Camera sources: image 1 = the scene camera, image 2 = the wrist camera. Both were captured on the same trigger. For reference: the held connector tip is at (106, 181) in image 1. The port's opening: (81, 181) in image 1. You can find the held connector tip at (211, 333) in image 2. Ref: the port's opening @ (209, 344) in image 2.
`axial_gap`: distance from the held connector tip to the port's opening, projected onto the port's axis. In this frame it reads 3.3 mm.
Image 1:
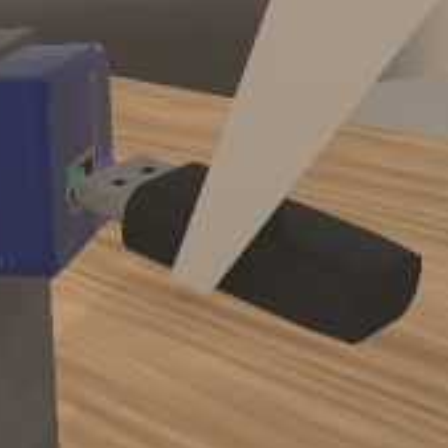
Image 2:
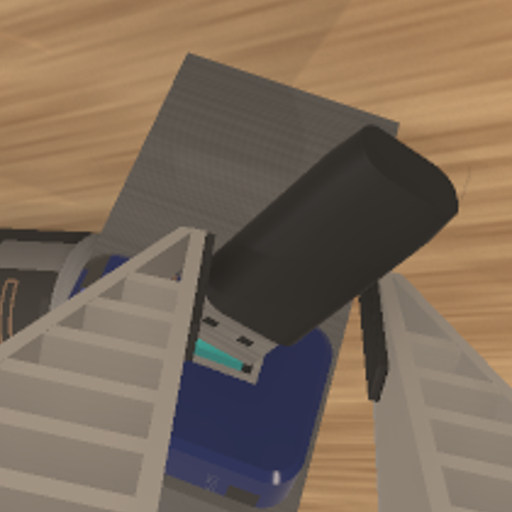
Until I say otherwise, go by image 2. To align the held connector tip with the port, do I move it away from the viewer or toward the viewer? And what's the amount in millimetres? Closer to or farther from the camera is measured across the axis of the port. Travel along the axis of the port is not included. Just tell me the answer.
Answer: 0 mm
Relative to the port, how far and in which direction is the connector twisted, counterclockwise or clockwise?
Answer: It's twisted 9° counterclockwise.
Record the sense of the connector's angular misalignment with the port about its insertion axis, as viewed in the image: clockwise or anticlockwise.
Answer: anticlockwise
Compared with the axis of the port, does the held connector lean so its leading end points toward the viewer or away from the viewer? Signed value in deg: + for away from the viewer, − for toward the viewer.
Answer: -15
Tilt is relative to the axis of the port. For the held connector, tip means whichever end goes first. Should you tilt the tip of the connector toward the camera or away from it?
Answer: away
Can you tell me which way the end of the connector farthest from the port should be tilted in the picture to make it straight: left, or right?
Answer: Left
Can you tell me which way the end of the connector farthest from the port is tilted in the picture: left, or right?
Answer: Right
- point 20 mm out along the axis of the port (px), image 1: (233, 179)
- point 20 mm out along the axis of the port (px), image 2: (228, 275)
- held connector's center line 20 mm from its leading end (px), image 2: (298, 262)
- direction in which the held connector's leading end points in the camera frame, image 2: [-0.59, 0.61, 0.52]
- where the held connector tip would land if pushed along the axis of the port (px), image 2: (208, 344)
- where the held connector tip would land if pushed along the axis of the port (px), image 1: (81, 181)
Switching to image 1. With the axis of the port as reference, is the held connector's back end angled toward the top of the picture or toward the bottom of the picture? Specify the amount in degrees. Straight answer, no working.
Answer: 20° down
